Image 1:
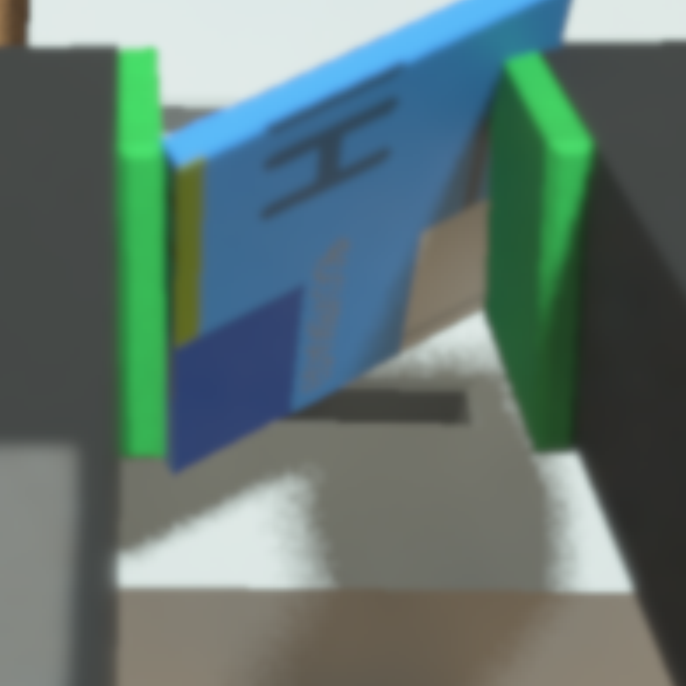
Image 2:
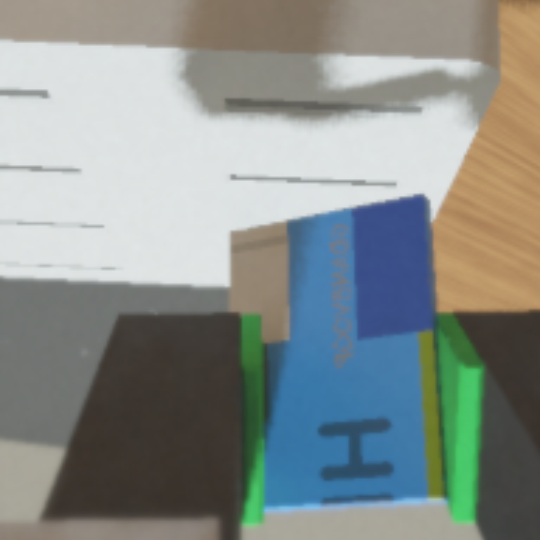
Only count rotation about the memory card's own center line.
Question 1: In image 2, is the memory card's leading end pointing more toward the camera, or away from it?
Away
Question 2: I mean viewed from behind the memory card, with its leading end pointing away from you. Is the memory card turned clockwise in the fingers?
No
